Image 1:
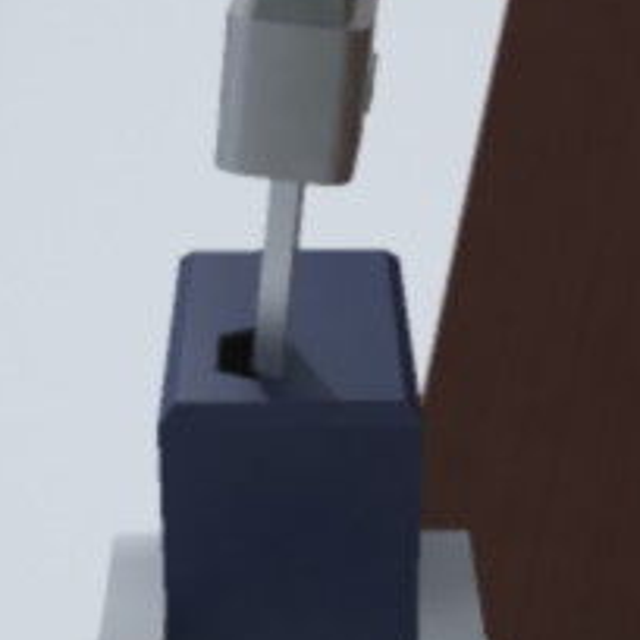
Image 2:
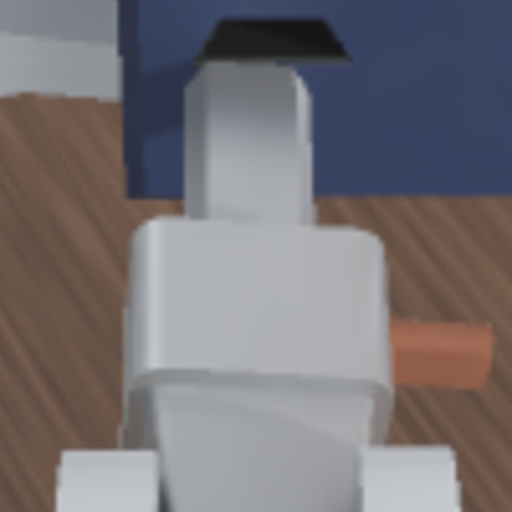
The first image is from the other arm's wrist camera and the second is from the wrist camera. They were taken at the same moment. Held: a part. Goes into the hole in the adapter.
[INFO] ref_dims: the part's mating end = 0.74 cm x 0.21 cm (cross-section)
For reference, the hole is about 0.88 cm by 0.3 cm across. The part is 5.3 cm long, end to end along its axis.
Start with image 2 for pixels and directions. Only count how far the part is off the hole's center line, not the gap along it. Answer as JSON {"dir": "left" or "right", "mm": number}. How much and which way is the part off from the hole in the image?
{"dir": "left", "mm": 1.4}

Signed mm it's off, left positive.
1.4 mm

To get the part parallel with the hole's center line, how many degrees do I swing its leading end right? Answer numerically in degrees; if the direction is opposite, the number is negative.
+0.6

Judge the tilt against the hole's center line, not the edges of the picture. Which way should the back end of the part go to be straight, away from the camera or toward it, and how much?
Toward the camera, 5.7 degrees.

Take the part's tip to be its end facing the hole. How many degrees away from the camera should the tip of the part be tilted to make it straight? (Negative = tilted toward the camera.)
5.7°

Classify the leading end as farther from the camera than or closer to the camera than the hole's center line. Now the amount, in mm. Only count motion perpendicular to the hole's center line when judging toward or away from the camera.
Farther, 2.3 mm

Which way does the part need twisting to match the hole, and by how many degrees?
Counterclockwise, 6.3°
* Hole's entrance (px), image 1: [240, 352]
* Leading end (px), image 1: [270, 356]
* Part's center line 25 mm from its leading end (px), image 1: [303, 24]
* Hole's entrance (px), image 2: [272, 41]
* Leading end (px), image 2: [249, 75]
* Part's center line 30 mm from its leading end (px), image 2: [257, 479]
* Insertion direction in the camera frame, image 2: [-0.01, -0.65, 0.76]
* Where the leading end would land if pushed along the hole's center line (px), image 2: [249, 72]
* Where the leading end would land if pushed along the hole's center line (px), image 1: [270, 360]

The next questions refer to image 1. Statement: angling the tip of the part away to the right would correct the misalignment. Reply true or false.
true

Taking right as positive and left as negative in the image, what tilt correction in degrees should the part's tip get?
5.7°
